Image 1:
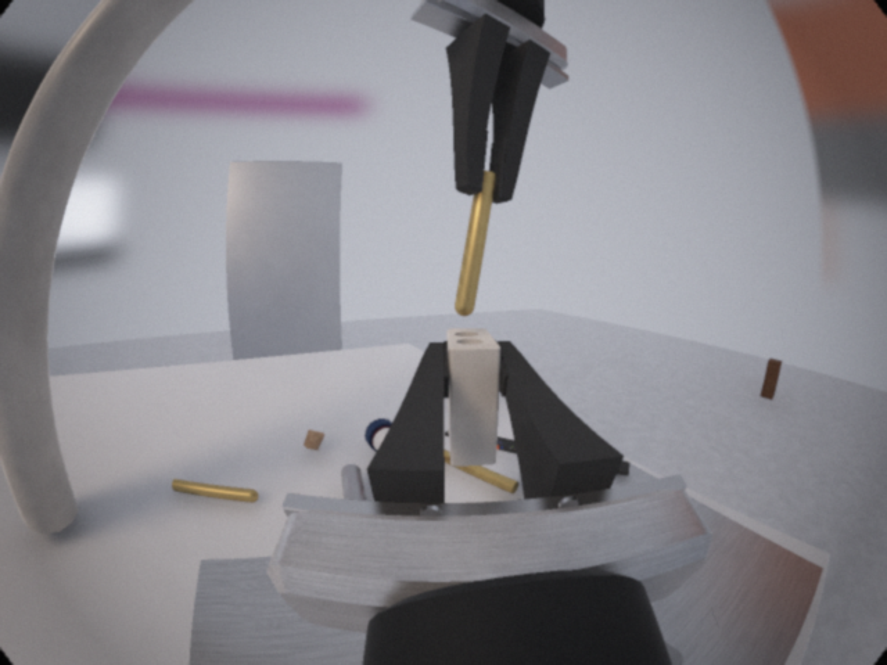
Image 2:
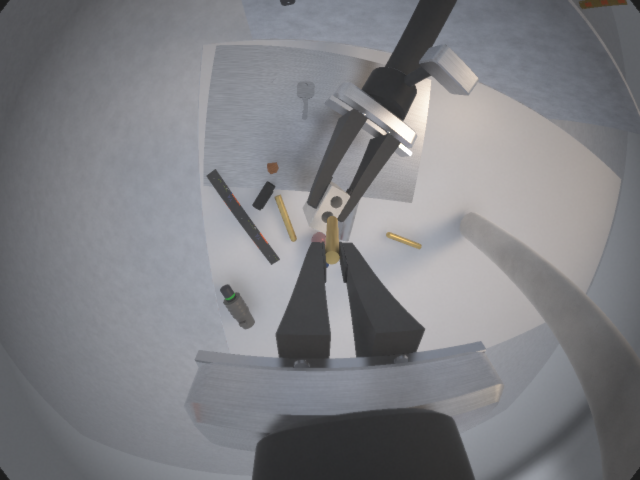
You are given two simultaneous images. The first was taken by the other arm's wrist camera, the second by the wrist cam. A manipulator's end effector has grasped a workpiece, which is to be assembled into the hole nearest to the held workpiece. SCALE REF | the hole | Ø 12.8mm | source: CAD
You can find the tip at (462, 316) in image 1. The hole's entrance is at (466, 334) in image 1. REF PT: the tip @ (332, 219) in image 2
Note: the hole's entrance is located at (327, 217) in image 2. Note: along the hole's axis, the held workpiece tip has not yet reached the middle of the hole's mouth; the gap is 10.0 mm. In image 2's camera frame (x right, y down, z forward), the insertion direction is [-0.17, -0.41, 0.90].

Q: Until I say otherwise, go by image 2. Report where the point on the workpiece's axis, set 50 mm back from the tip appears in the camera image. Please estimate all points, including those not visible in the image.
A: (332, 240)

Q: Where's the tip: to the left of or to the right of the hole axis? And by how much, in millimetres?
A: Right, 2.9 mm

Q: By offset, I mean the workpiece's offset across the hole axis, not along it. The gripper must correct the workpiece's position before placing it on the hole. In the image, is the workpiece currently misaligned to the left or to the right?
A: To the right

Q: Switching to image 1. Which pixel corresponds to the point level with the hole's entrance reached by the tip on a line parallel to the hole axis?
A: (462, 335)

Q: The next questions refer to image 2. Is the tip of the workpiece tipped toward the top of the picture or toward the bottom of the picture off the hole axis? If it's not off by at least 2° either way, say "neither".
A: neither

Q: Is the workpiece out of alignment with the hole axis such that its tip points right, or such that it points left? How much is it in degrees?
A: Right, 12.8°

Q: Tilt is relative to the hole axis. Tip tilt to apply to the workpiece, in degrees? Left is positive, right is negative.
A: +12.8°

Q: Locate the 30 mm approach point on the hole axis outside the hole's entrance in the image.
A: (334, 227)

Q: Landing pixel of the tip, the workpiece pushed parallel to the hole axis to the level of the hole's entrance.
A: (330, 216)

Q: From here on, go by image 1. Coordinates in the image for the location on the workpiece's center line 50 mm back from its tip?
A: (478, 223)

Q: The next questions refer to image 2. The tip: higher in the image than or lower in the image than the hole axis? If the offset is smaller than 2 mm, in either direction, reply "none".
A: none

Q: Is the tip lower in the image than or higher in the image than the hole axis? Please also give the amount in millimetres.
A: Higher, 1.0 mm

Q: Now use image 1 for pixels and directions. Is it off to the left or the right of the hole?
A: left

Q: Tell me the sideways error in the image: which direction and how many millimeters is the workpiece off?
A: Left, 1.9 mm
